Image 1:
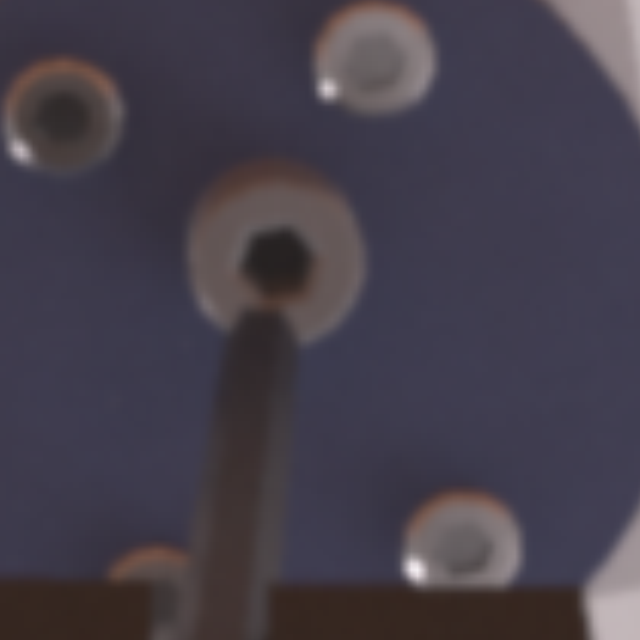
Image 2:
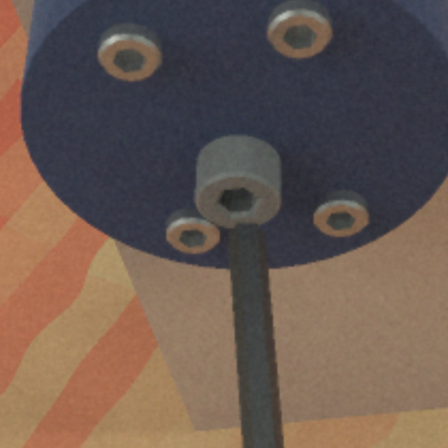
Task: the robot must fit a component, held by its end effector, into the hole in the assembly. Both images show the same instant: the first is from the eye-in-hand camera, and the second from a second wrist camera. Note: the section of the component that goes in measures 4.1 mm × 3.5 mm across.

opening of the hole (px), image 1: [277, 264]
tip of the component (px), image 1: [262, 337]
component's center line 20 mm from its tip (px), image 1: [248, 447]
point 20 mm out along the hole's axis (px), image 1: [295, 356]
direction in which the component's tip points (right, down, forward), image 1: [0.07, -0.18, 0.98]
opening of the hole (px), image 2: [237, 203]
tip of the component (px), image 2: [246, 232]
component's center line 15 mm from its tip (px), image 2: [255, 342]
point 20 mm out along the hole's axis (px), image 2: [234, 347]
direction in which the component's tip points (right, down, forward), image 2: [-0.07, -0.81, 0.58]
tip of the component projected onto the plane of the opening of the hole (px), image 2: [247, 188]
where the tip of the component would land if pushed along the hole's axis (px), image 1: [257, 308]
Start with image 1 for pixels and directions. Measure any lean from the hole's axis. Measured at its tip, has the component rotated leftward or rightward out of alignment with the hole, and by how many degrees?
Rightward, 4°
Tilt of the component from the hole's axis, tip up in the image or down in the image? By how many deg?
1 deg up
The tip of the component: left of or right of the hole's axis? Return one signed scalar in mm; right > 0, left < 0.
-1
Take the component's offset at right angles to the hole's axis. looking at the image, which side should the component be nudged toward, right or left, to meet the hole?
right
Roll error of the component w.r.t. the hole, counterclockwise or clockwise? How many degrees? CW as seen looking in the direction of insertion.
12 deg clockwise
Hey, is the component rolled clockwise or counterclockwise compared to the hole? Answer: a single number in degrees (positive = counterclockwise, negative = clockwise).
-12
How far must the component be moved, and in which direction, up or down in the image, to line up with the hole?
3 mm up
